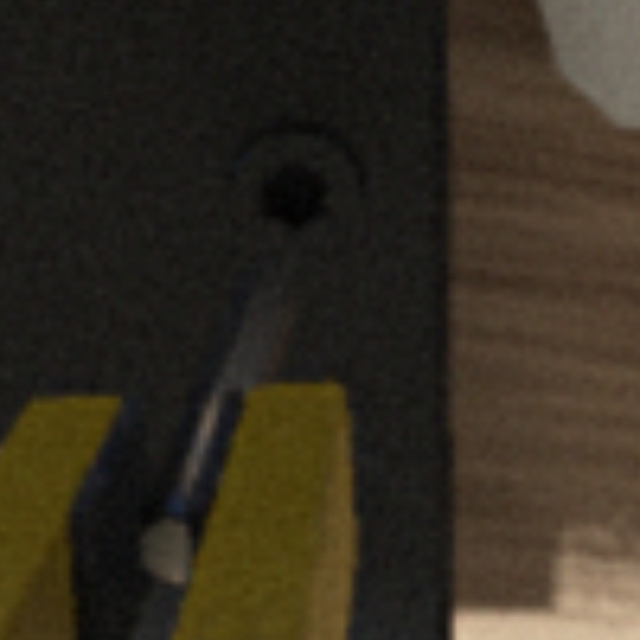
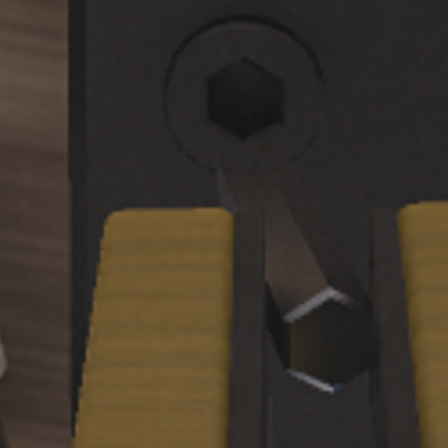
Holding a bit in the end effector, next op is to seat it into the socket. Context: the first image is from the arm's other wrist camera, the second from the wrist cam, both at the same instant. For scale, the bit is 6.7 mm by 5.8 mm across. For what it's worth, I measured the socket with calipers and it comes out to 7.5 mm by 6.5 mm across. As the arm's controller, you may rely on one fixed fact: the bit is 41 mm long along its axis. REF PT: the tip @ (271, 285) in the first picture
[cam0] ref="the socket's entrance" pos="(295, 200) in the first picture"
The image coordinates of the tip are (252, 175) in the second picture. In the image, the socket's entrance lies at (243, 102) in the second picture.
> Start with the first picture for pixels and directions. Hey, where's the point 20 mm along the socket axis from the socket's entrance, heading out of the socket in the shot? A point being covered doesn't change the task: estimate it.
(284, 282)
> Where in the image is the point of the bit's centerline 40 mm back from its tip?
(175, 539)
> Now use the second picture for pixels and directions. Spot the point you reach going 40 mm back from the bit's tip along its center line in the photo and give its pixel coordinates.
(328, 335)
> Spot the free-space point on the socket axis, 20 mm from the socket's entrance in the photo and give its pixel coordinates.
(238, 172)
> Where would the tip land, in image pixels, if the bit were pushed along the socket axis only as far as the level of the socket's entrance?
(256, 103)
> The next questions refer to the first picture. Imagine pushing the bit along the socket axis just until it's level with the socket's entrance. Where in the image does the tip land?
(284, 200)
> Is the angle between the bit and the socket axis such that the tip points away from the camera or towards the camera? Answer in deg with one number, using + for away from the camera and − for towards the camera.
-5.5
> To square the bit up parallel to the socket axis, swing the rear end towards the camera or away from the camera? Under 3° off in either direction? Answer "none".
towards
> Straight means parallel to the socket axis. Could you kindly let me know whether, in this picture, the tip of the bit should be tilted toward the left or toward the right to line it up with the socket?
The tip should be tilted toward the left.
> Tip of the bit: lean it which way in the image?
Left
